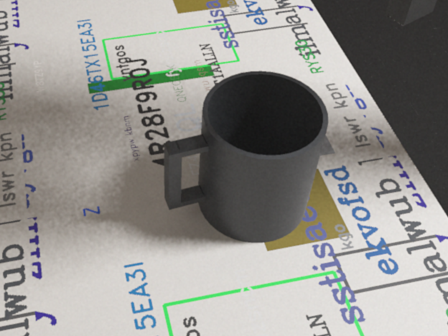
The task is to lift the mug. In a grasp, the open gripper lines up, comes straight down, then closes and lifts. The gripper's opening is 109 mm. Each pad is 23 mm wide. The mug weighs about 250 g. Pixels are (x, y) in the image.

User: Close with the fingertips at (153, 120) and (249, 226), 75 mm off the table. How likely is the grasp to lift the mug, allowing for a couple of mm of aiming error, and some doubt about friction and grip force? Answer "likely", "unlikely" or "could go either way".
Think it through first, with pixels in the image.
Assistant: Way in: clear.
The fingers overlap it by 8 mm from their tips.
Width at the pads: 12 mm
Once gripped, the pads press on it head-on.
Weight: about 250 g
Center of mass: (249, 166), 55 mm horizontally from the middle of where it's gripped
The pads can hold that.
Answer: likely
